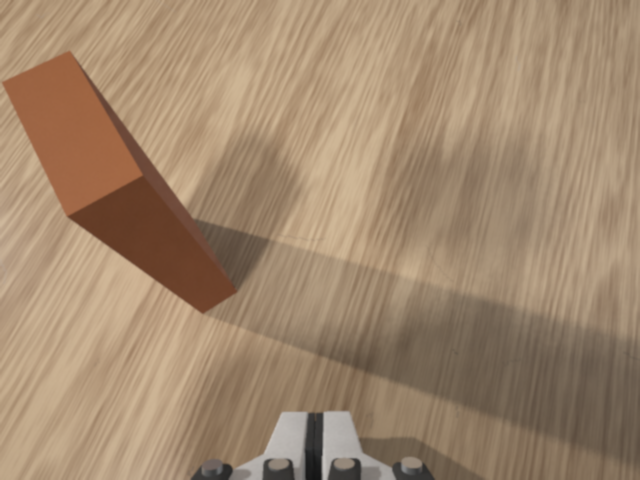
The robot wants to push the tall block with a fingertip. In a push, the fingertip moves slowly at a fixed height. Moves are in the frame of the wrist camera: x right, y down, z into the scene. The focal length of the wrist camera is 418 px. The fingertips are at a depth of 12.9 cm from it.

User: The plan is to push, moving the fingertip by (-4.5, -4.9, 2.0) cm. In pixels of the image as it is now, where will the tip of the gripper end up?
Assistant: (191, 282)

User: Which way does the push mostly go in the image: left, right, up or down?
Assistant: up

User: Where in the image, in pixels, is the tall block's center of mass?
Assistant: (154, 217)

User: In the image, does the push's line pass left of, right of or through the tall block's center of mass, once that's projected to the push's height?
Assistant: Left of it

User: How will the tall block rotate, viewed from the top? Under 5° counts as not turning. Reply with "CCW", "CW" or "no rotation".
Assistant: CW
